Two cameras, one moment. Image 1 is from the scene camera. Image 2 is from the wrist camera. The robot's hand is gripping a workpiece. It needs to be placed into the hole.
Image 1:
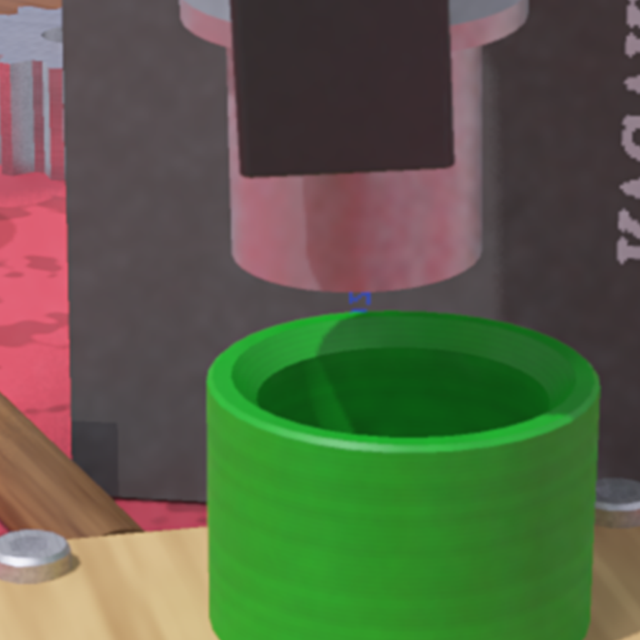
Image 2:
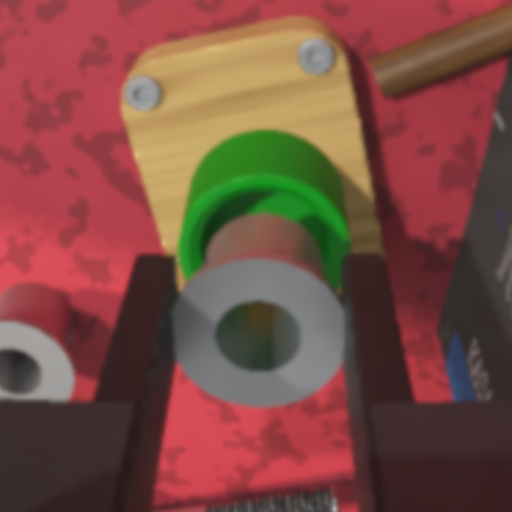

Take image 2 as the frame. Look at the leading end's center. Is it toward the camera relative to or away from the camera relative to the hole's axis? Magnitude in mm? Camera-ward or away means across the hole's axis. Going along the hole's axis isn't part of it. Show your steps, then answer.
Image 2: leading end at (263, 266), hole at (264, 254)
Image 1: leading end at (357, 248), hole at (403, 374)
Let g be the gap along the axis, d the offset away from image 2's camera, and s the offset to the right in image 2
s ≈ 0.0 mm
In image 2 it looks 2.0 mm out along the axis: 0.5 g + 0.86 d = 2.0
In image 1 it looks 9.8 mm out along the axis: 0.94 g + 0.35 s = 9.8
Solving: g = 10.4 mm, d = -3.7 mm
Final answer: 3.7 mm toward
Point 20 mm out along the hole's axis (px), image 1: (407, 132)
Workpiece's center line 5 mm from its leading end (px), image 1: (356, 188)
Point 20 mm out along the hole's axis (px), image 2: (262, 317)
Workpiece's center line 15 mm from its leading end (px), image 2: (260, 314)
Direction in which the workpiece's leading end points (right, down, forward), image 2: [0.01, -0.43, 0.90]
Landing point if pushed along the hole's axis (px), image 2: (264, 235)
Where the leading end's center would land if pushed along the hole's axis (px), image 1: (355, 373)
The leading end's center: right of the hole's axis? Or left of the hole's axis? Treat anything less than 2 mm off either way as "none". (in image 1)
Left
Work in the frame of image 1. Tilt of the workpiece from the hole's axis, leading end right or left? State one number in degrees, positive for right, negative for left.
1
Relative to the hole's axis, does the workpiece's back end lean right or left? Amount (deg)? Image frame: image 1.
1° left
